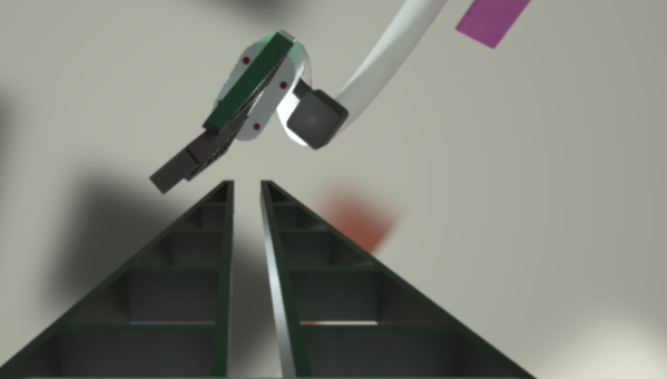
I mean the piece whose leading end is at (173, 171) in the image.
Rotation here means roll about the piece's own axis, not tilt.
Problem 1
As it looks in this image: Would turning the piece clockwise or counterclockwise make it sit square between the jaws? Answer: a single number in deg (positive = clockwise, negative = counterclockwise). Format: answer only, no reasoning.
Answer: -18
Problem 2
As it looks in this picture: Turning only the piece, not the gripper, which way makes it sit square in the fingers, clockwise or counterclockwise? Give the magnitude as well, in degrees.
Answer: 18° counterclockwise
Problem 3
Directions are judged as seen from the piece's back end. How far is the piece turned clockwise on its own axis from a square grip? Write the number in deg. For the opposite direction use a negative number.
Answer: -18
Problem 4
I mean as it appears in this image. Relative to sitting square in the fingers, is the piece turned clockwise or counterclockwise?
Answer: clockwise
